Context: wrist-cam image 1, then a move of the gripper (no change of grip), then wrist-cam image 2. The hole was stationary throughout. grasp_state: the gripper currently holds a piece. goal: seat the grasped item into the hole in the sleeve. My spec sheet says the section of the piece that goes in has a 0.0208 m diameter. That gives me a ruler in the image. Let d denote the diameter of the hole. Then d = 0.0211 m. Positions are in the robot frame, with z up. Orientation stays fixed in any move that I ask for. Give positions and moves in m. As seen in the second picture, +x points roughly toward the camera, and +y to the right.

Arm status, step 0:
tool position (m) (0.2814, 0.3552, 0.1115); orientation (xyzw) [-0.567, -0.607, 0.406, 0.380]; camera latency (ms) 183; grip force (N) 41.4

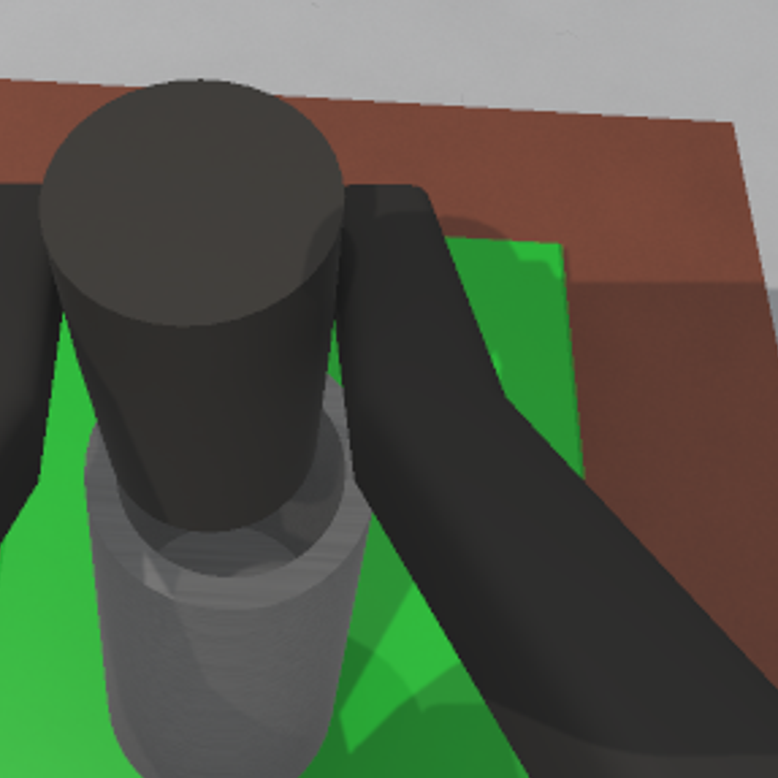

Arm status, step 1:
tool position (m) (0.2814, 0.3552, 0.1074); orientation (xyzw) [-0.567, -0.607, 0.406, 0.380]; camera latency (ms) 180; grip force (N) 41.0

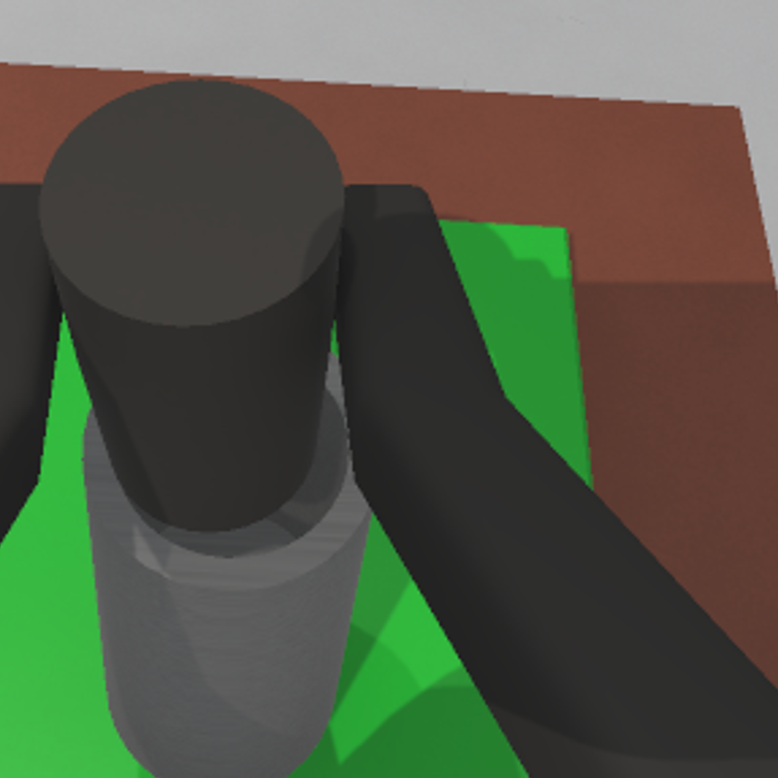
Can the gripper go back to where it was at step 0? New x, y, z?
(0.2814, 0.3552, 0.1115)

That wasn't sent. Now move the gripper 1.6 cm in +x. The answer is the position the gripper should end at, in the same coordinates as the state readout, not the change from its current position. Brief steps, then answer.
Now at (0.2814, 0.3552, 0.1074)
Move by (0.0160, 0.0000, 0.0000)
x: 0.2814 + 0.0160 = 0.2974
y: 0.3552 + 0.0000 = 0.3552
z: 0.1074 + 0.0000 = 0.1074
So: (0.2974, 0.3552, 0.1074)

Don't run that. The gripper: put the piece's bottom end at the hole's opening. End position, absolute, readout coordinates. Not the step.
(0.2813, 0.3570, 0.1053)

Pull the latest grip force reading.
41.0 N
